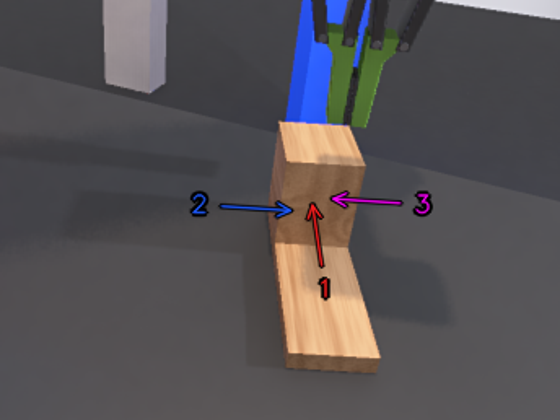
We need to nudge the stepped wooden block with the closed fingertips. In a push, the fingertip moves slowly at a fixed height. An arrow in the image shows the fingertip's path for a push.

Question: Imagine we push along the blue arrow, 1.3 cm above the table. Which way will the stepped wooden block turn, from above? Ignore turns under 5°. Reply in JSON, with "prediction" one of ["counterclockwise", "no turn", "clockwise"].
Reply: {"prediction": "clockwise"}

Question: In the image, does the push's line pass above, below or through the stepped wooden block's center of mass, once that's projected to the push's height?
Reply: Above it
